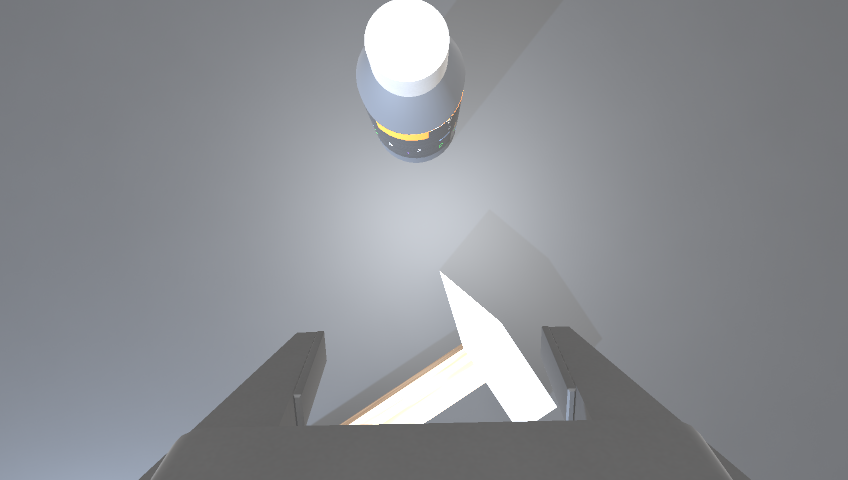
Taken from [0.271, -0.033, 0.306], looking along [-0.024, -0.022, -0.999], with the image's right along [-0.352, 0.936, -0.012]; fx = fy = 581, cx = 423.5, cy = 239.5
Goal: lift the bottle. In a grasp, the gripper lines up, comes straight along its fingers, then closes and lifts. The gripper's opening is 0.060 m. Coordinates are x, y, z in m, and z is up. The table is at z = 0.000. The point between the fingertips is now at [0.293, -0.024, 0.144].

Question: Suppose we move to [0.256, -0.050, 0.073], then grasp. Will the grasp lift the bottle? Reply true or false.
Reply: false

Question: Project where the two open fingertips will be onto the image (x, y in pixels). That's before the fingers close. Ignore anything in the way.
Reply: [331, 210] and [480, 206]

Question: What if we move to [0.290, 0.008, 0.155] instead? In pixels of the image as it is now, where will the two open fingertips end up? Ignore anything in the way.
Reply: [437, 383] and [671, 378]

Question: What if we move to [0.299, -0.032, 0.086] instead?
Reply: [328, 329] and [487, 326]
